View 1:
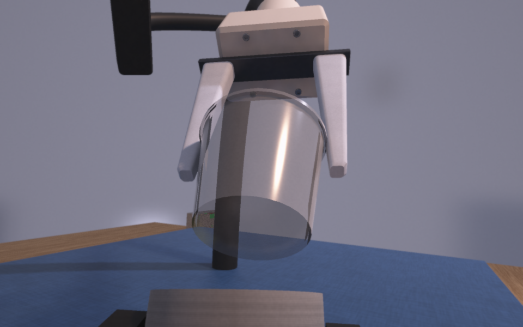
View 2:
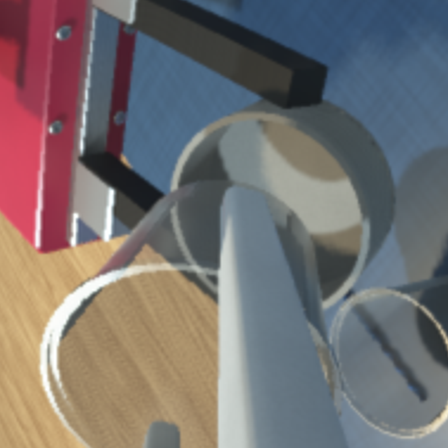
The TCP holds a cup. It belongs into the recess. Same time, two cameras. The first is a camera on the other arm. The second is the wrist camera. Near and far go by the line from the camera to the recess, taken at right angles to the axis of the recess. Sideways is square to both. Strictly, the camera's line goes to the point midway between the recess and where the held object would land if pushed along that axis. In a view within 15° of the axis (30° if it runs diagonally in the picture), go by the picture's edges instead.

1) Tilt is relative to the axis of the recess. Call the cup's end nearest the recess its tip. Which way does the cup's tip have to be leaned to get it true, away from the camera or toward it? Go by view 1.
Away
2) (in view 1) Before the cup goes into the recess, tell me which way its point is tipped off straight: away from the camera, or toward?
Toward
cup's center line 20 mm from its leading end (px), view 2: (210, 311)
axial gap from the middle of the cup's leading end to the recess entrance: 19 mm
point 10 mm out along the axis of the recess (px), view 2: (247, 233)
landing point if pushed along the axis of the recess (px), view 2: (260, 231)
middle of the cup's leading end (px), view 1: (251, 232)
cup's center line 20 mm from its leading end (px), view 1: (257, 187)
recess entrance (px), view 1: (238, 292)
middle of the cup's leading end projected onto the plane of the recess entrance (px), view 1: (249, 292)
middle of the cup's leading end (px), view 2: (225, 260)
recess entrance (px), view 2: (264, 219)
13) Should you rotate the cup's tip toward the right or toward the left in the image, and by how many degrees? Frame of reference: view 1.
Toward the right, 5°
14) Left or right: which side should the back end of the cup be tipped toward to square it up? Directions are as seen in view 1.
Left
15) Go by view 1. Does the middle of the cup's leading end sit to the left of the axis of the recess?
no
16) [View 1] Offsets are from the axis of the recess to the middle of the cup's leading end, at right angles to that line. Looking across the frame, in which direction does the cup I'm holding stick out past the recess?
To the right.
